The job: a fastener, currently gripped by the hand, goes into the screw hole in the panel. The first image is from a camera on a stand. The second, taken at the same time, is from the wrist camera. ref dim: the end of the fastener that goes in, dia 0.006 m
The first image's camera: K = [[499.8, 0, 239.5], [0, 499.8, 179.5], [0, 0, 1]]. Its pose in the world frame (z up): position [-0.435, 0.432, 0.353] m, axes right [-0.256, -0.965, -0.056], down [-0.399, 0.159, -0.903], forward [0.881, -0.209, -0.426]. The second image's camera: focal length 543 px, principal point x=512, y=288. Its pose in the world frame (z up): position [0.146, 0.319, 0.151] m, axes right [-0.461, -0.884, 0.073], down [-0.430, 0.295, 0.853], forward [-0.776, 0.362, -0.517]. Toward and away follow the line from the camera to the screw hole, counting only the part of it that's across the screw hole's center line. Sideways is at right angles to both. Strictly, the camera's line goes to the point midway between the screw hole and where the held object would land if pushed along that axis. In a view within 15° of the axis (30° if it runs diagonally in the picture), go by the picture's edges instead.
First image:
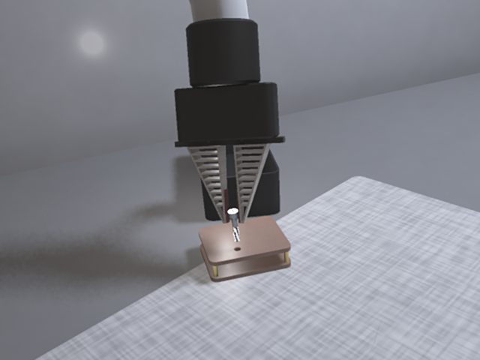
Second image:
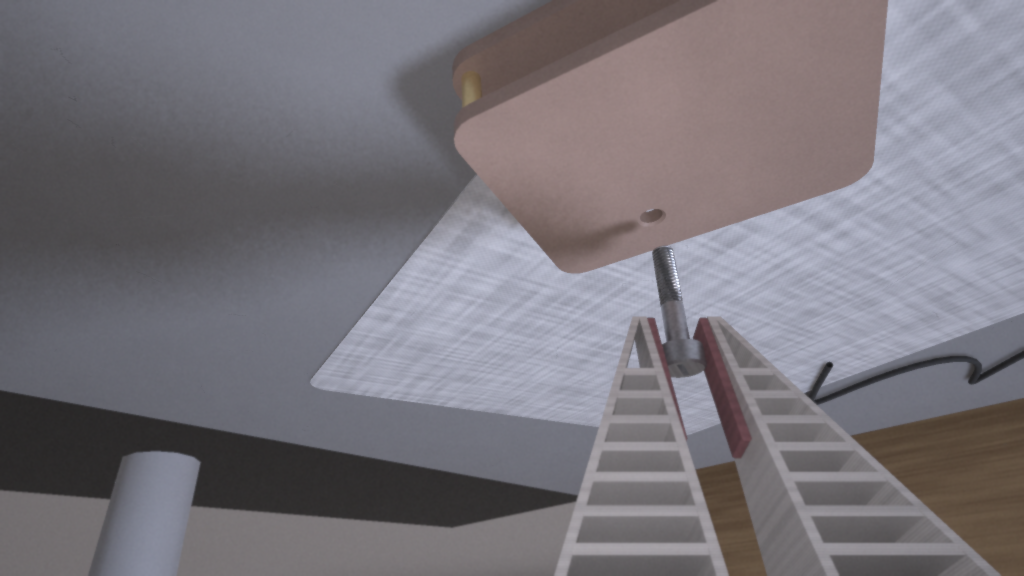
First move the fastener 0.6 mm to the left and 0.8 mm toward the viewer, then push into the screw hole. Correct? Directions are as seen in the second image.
Not yet. Swing the fastener's tail end 4° to the right, pivoting on its leading end. Then make that move, and guide it straight in.
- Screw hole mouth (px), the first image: x=237, y=249
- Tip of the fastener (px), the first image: x=237, y=240
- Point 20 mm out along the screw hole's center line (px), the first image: x=236, y=233
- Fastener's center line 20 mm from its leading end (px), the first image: x=234, y=224
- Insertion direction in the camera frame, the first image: [0.06, 0.90, 0.43]
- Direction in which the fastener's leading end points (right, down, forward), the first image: [0.13, 0.90, 0.41]
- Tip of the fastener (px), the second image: x=662, y=251
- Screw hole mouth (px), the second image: x=651, y=217
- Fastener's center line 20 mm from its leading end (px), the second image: x=673, y=314
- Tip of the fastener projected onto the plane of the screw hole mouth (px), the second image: x=654, y=219
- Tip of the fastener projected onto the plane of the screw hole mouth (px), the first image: x=238, y=249
